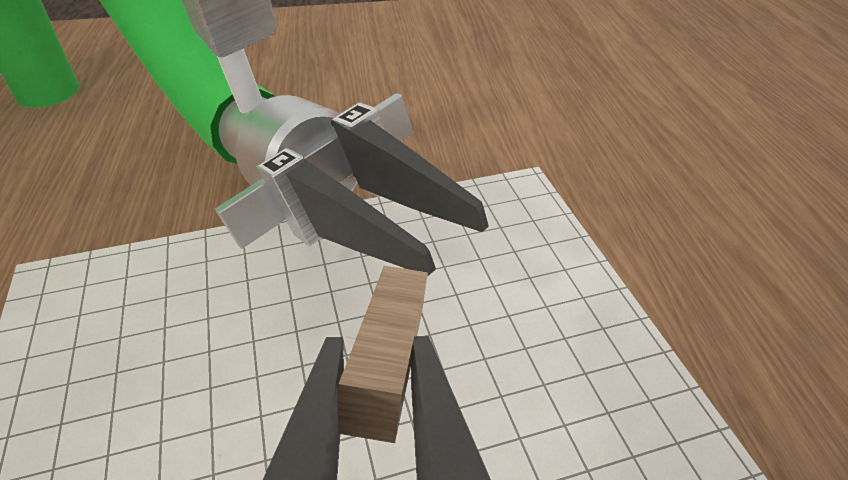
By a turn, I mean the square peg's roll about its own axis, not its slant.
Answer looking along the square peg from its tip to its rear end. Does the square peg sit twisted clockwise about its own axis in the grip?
No
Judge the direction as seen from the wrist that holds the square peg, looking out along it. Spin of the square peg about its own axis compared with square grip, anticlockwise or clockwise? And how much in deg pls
Clockwise, 5°
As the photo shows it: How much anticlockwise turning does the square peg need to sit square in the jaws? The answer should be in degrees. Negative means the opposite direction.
5
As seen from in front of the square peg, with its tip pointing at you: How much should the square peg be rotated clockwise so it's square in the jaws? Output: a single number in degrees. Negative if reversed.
5
